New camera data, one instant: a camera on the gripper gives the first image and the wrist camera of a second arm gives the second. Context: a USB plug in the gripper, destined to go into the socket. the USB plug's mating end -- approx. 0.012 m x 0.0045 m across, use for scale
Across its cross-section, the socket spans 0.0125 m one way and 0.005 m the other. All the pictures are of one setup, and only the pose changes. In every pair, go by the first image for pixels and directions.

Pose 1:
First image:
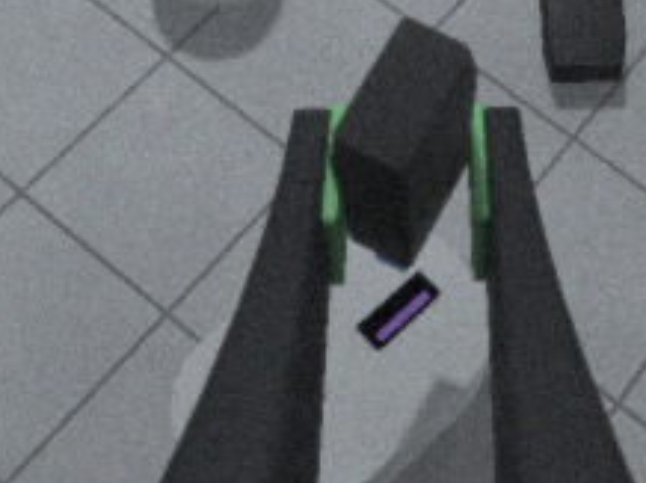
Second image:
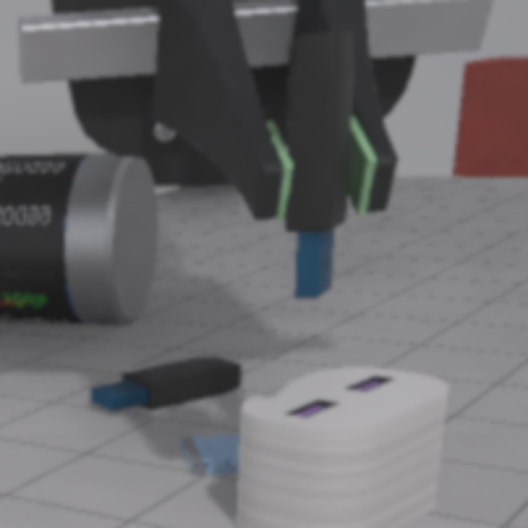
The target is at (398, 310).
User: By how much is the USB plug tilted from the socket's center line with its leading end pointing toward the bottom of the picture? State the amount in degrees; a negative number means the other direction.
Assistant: -3
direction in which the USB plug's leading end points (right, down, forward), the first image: [-0.10, 0.36, 0.93]
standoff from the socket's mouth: 24.0 mm

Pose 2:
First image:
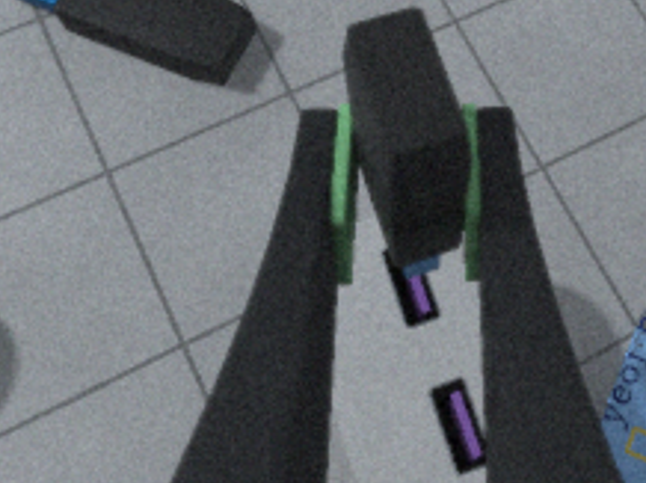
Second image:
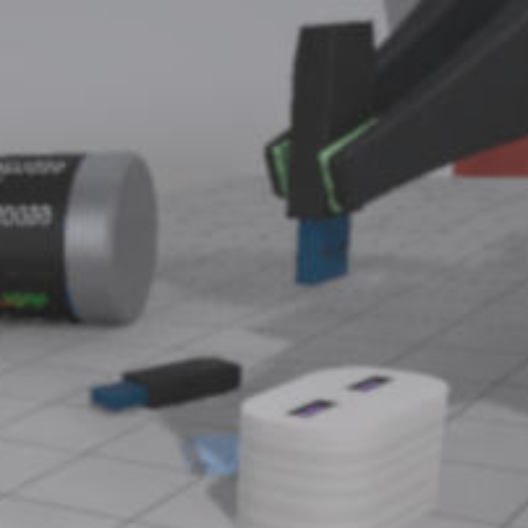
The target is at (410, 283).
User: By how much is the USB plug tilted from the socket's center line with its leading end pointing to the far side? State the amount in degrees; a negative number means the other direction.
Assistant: 0
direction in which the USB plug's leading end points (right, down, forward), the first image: [-0.12, 0.40, 0.91]
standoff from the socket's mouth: 25.4 mm

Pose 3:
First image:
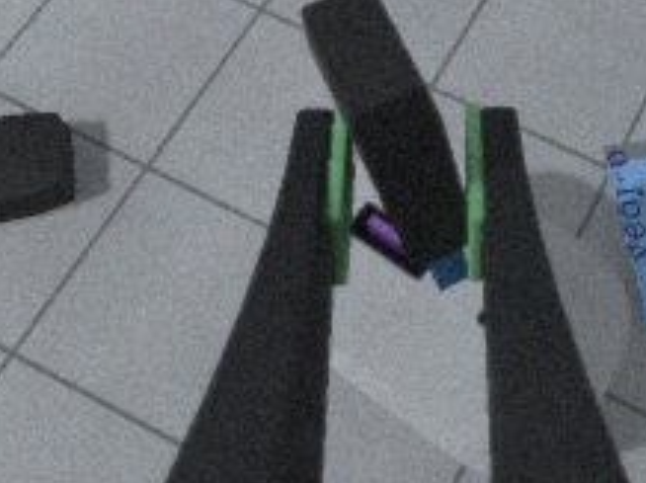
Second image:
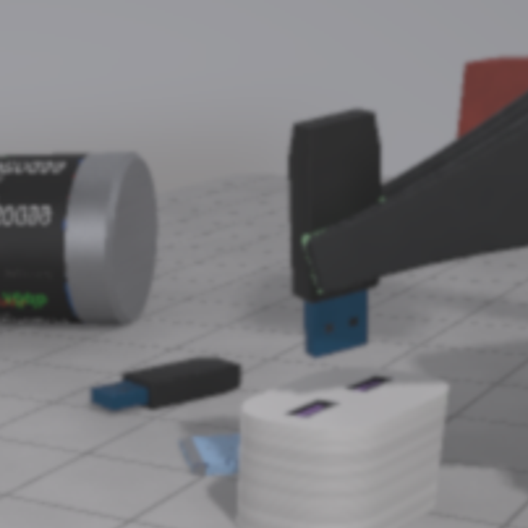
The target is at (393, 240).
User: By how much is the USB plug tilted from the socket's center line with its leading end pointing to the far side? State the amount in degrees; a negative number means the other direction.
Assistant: -6
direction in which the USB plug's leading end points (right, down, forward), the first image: [0.07, 0.51, 0.86]
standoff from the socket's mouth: 10.3 mm

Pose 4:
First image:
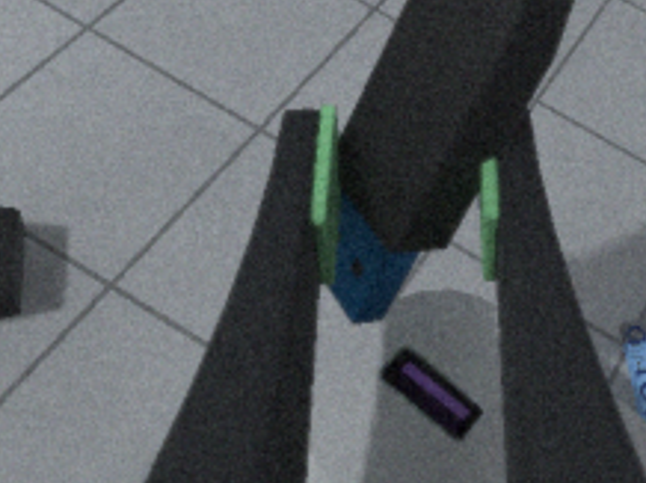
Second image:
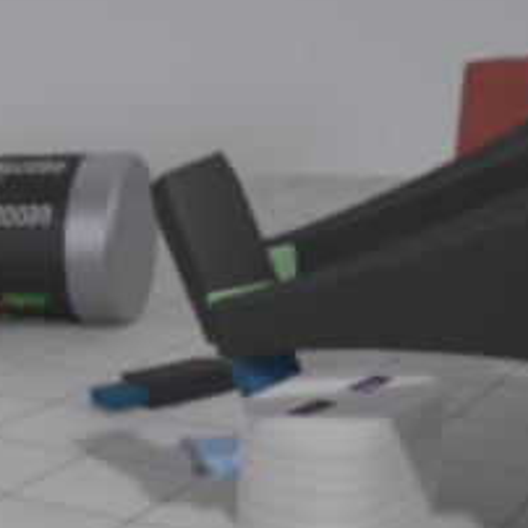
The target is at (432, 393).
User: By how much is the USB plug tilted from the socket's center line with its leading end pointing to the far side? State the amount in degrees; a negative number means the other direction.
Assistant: -27
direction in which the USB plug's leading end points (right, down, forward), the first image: [-0.46, 0.80, 0.39]
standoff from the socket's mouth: 8.0 mm

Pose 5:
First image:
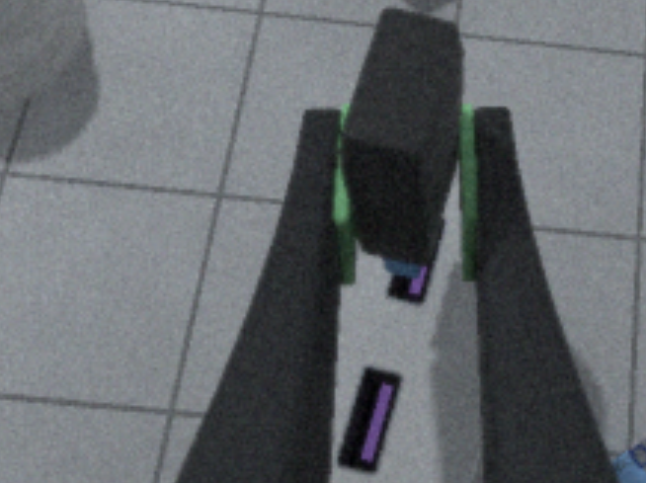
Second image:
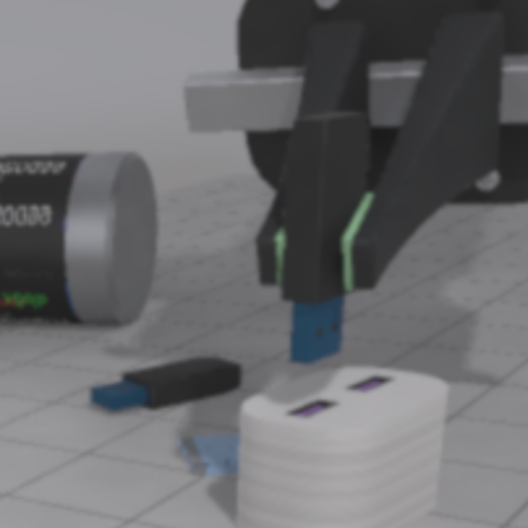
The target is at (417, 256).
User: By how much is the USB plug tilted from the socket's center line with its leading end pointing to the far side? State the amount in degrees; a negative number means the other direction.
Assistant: 0
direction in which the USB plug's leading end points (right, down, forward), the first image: [-0.09, 0.40, 0.91]
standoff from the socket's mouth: 10.5 mm

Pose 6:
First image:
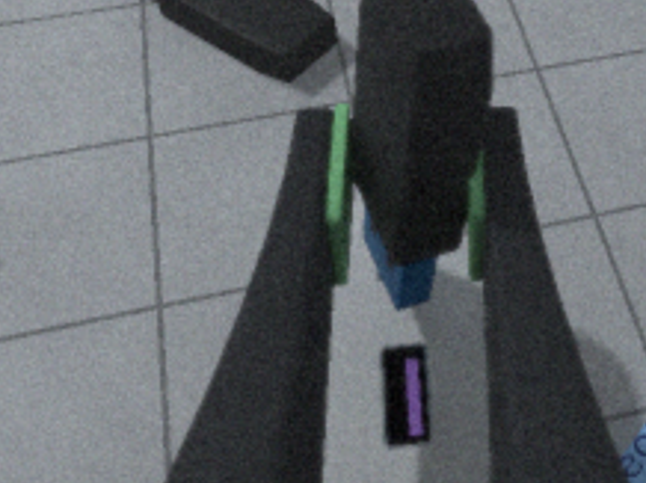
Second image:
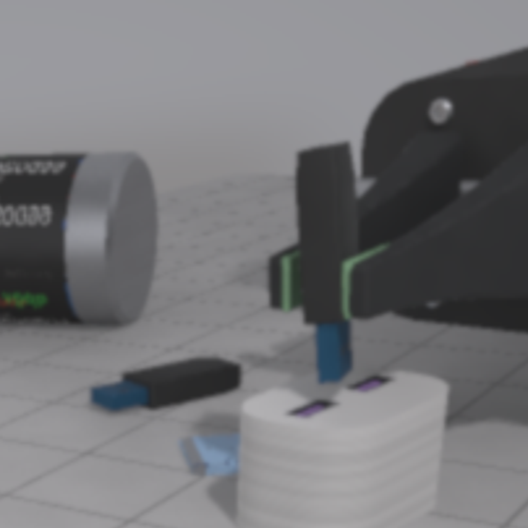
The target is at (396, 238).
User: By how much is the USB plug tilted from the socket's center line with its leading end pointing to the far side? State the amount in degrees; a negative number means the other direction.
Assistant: 0
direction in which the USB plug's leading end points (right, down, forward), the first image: [-0.18, 0.67, 0.72]
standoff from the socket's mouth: 4.8 mm
